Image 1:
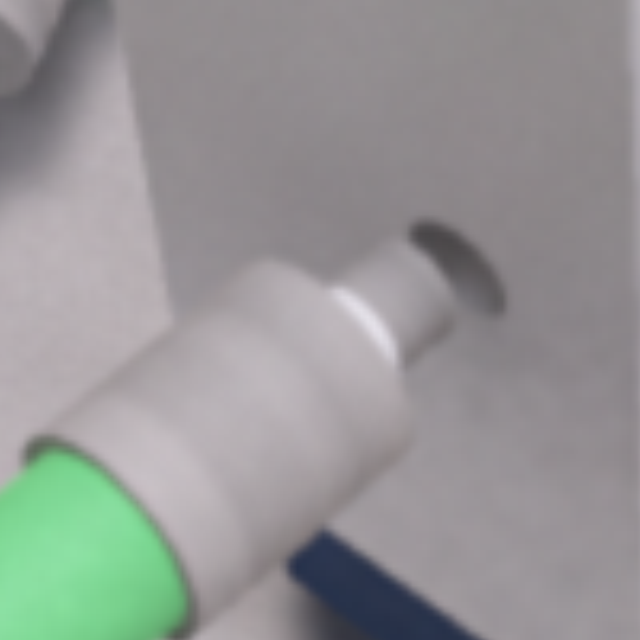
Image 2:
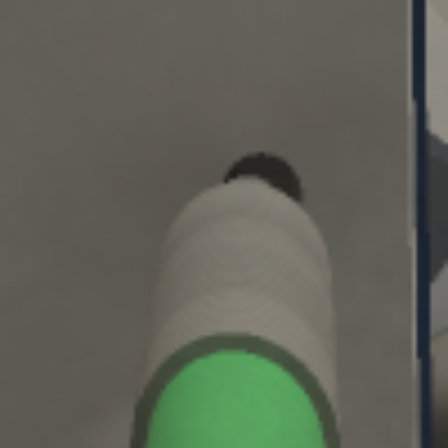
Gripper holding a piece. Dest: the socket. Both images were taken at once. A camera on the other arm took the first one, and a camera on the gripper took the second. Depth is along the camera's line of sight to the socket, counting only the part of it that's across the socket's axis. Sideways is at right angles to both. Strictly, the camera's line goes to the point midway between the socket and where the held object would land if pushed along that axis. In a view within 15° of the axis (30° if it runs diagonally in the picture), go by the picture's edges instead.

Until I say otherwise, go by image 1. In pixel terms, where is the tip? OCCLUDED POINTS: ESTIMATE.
(417, 284)
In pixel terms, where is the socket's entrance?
(458, 268)
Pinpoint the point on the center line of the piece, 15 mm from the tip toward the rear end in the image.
(215, 452)
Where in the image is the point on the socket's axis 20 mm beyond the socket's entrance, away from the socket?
(200, 522)
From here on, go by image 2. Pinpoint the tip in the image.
(248, 215)
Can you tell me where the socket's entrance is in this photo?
(261, 195)
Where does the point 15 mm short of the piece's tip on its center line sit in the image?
(240, 357)
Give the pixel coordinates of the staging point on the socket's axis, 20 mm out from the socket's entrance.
(267, 414)
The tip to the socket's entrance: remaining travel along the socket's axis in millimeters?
1.9 mm
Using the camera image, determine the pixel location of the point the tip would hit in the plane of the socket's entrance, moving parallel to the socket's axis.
(247, 198)
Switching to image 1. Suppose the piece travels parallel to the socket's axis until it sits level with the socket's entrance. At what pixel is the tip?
(441, 260)
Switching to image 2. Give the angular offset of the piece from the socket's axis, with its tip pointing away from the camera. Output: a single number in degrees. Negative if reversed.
5
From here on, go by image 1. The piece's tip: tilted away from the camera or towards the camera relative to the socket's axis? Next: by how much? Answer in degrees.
3° away
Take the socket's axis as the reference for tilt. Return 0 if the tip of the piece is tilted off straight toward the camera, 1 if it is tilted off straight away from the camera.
1
